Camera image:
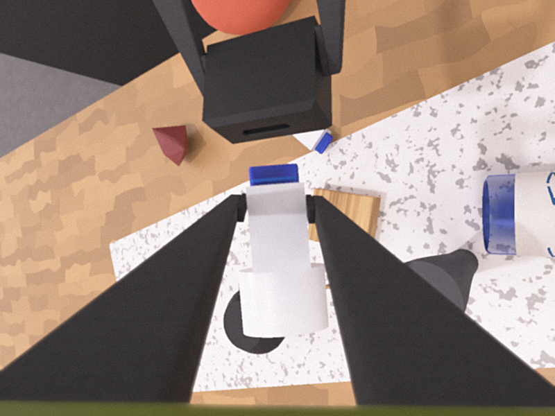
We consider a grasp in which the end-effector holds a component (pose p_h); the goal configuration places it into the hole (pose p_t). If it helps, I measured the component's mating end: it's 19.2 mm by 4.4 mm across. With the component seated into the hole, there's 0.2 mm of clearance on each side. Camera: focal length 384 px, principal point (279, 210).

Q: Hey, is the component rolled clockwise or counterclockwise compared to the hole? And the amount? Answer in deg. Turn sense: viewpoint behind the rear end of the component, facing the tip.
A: clockwise, 23°

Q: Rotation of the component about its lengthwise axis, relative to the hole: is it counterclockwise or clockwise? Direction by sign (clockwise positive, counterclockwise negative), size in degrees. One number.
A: +23

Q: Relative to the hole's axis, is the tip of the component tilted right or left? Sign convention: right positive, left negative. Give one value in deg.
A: -6

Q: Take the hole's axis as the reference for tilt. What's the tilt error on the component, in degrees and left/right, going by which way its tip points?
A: 6° left
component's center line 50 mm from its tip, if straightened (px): (270, 298)
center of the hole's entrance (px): (265, 130)
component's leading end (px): (273, 165)

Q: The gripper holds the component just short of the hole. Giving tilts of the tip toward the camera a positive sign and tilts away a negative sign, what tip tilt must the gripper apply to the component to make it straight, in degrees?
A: -16°

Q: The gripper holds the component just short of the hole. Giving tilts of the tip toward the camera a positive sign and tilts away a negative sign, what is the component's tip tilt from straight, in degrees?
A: +16°
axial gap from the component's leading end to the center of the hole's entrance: 14.2 mm
